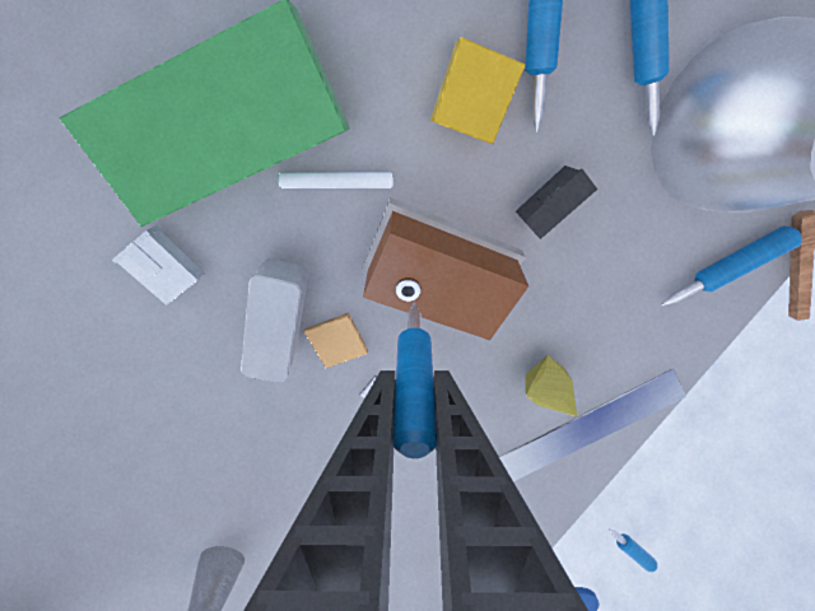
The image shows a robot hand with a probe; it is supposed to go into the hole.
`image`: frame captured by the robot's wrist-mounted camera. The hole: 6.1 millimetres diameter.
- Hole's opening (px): (408, 291)
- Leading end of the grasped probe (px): (414, 303)
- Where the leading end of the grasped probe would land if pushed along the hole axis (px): (414, 286)
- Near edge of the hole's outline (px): (408, 285)
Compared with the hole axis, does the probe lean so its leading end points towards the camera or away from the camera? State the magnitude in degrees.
0.0°
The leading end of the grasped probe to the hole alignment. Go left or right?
Left
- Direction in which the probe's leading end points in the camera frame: [0.01, -0.59, 0.81]
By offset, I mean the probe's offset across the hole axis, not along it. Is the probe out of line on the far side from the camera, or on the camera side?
On the camera side, 2.5 mm.
